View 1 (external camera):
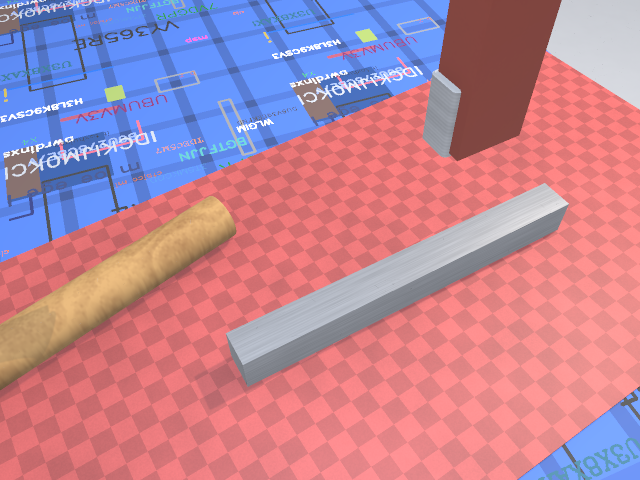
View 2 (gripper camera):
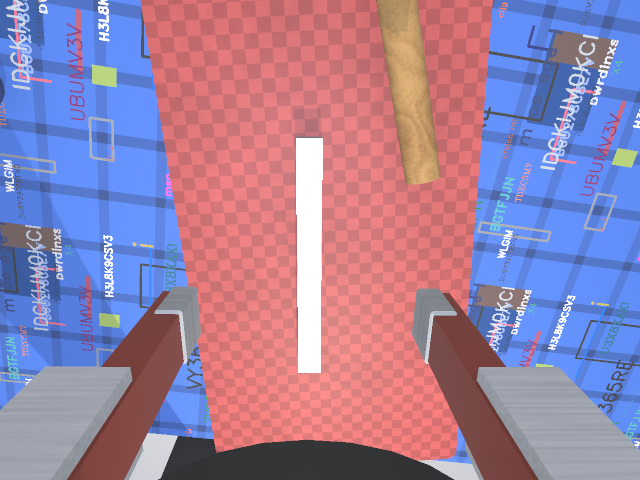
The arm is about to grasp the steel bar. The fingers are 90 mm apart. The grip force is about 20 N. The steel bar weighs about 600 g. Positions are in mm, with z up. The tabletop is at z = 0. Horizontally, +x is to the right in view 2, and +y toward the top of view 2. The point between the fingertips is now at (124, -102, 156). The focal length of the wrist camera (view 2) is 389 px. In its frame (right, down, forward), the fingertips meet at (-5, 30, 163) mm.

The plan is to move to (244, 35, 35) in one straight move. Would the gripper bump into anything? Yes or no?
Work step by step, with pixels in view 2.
Path of the gripper's tip: (307, 311) to (502, 13)
Height above the table: 156 mm to 35 mm
Nothing is in the way.
Answer: No
